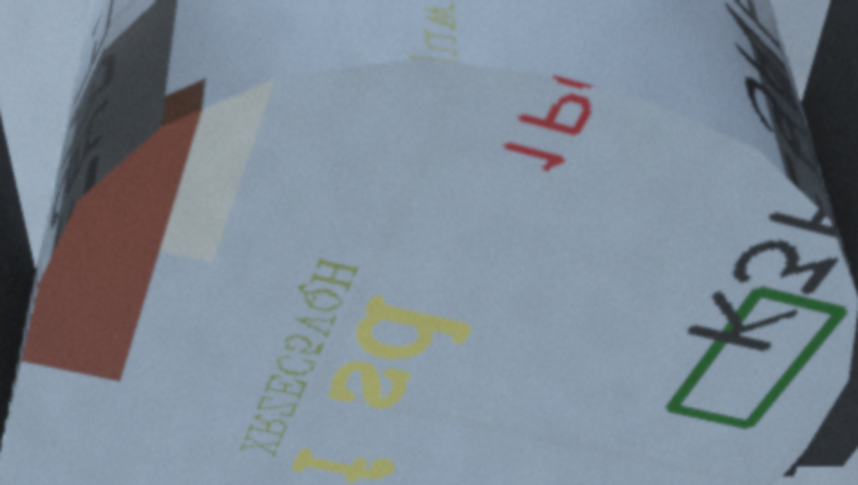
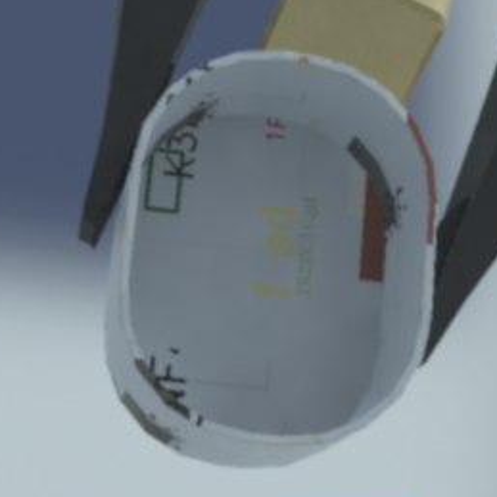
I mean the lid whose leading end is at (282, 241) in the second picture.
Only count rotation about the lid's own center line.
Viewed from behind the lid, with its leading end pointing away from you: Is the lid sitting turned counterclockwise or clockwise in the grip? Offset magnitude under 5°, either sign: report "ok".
Clockwise
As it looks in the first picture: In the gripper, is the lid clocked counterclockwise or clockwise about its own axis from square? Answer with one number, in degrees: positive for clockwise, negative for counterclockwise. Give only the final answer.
+18
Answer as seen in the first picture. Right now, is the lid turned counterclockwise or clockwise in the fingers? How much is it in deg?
18° clockwise
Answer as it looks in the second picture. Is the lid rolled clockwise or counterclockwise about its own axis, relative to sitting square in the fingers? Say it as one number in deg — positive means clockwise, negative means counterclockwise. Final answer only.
-18
